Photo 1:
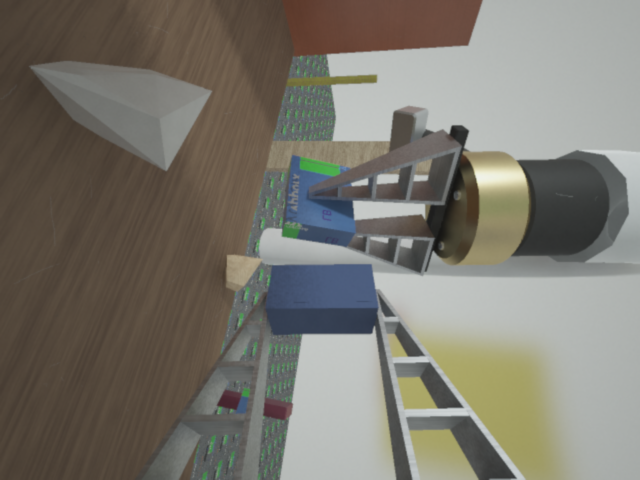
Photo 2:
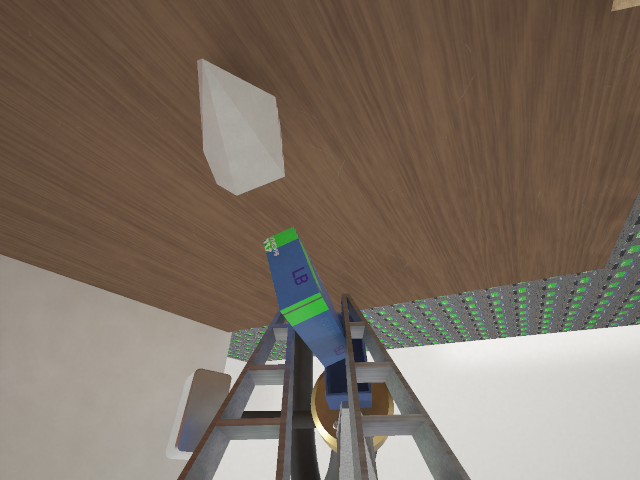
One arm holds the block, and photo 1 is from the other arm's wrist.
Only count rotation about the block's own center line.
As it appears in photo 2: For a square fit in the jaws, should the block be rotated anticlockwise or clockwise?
clockwise
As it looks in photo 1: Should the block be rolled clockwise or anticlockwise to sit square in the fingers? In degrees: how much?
17° anticlockwise
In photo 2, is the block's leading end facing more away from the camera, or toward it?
away
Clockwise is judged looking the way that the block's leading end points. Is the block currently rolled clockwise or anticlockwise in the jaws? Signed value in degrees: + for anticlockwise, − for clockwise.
+17
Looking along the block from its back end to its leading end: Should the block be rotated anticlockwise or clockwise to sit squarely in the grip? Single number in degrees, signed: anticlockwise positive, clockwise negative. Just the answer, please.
-17
